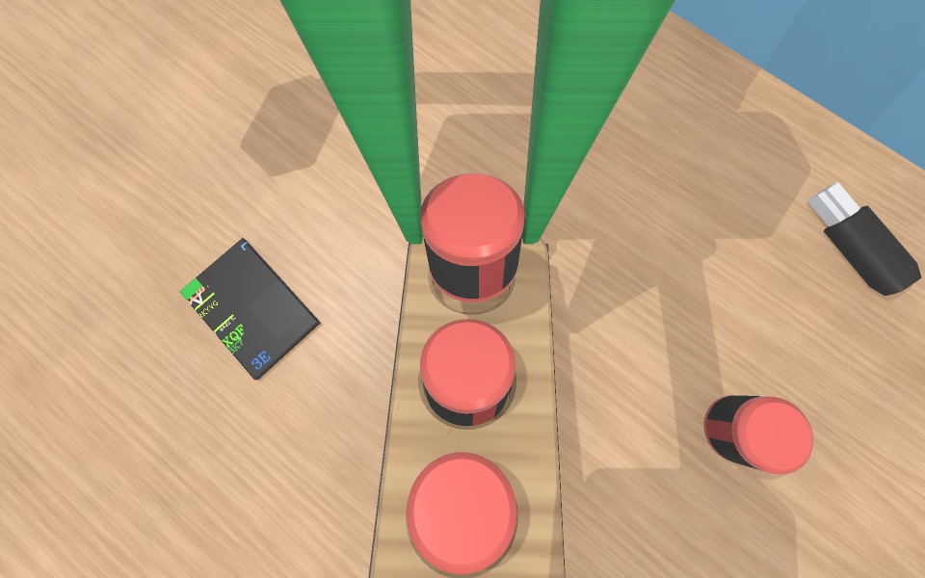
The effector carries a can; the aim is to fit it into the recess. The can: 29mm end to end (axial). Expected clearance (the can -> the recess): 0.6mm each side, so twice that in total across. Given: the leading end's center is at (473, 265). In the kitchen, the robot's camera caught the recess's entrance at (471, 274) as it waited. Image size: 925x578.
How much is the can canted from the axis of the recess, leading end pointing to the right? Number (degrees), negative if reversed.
1.9

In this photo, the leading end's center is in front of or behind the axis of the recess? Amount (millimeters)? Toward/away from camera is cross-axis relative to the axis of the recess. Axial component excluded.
In front, 7 mm

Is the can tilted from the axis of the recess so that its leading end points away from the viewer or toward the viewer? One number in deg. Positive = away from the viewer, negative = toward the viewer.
0.8

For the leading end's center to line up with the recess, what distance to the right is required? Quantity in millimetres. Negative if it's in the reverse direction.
-1

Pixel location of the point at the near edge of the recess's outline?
(470, 310)

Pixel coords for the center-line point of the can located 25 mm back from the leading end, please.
(472, 218)

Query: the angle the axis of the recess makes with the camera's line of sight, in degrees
30.1°

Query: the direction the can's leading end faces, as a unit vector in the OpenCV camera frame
[0.03, 0.46, 0.89]

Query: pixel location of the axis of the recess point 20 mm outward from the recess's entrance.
(472, 243)

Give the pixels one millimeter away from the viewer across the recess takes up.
2.4

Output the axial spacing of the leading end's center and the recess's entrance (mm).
19 mm

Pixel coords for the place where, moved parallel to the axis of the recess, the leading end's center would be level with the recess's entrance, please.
(472, 293)

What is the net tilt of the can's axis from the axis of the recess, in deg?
2.1°
